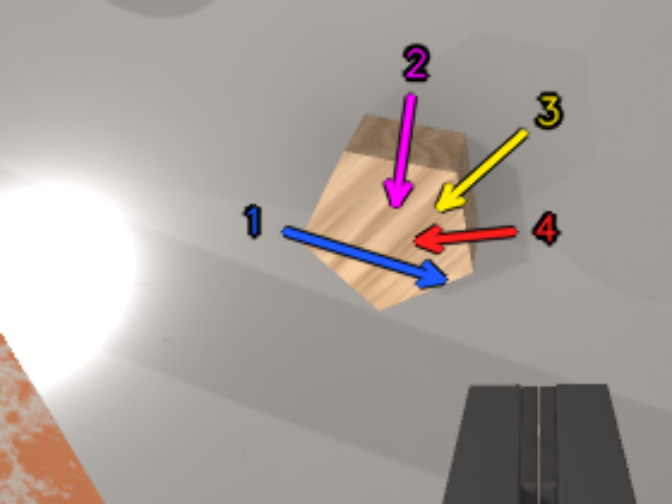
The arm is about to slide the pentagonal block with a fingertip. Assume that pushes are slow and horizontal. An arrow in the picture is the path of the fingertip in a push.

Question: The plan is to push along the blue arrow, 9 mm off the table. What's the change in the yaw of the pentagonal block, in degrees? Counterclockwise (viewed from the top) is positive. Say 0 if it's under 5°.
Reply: 25
